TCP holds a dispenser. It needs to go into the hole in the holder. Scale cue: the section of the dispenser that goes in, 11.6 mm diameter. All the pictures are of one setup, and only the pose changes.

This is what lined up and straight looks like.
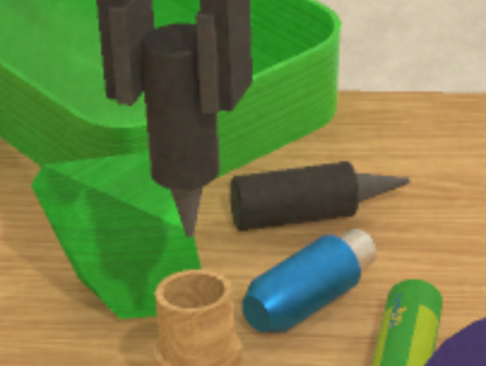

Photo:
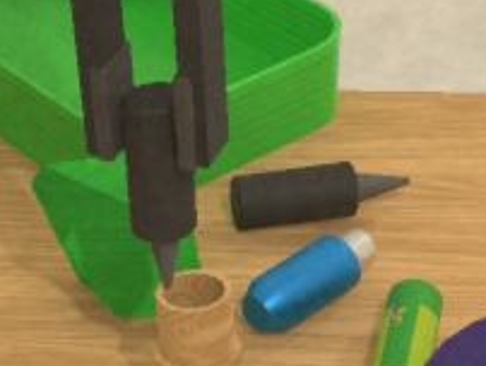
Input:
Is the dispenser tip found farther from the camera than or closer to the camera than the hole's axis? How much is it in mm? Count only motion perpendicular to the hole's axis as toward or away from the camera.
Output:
Farther, 3.2 mm
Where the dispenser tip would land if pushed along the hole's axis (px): (167, 287)
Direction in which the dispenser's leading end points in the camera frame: [0.12, 0.79, 0.60]
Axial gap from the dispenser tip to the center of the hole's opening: 0.2 mm

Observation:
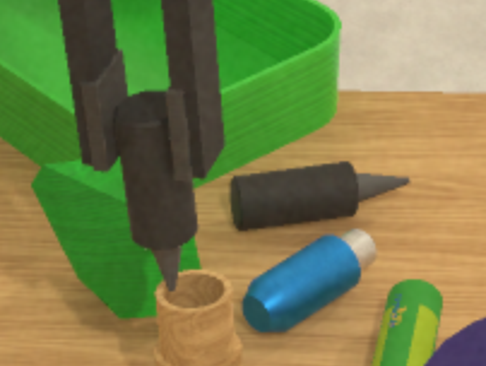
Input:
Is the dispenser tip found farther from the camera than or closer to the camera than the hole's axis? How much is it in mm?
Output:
Farther, 0.2 mm
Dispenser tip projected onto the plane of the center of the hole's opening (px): (172, 292)
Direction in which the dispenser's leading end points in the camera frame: [0.18, 0.74, 0.64]
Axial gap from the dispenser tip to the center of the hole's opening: 0.9 mm
